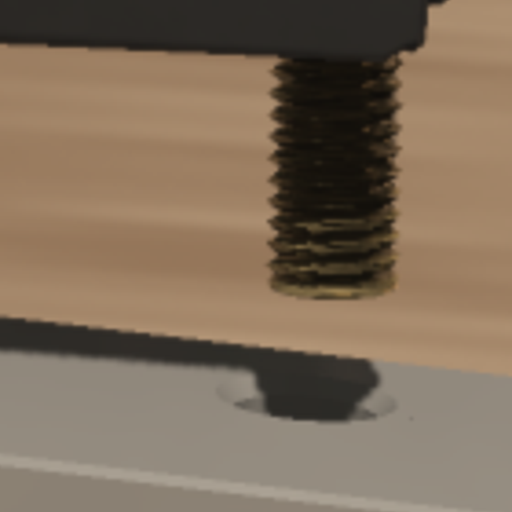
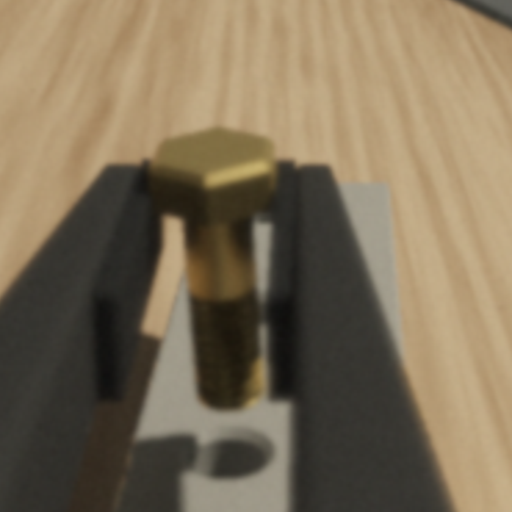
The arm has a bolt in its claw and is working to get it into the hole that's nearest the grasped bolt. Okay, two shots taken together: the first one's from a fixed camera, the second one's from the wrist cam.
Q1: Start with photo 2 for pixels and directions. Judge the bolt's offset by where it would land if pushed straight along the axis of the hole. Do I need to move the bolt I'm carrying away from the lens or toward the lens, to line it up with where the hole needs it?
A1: I need to move it toward the lens.

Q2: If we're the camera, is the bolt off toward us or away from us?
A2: away from us
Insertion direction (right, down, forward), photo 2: [0.00, 0.96, 0.29]
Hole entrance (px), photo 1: [306, 397]
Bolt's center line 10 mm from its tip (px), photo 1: [335, 120]
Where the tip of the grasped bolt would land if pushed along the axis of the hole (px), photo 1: [323, 400]
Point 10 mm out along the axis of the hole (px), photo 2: [226, 373]
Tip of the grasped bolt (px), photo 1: [332, 288]
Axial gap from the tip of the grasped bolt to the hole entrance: 6.9 mm
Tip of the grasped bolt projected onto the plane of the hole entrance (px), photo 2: [231, 446]
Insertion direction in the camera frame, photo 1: [-0.08, 0.95, 0.32]

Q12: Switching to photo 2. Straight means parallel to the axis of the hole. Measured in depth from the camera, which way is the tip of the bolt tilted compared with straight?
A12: Away from the camera

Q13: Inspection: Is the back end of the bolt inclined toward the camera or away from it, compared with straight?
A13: The back end is inclined 4.0° toward the camera.
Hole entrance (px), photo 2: [228, 452]
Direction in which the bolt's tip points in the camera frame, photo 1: [-0.01, 0.96, 0.27]
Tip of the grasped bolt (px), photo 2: [230, 393]
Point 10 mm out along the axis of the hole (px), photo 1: [320, 233]
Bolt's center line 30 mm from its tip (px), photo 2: [212, 150]

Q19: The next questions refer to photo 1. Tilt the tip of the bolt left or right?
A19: Left

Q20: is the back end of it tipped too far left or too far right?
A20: left
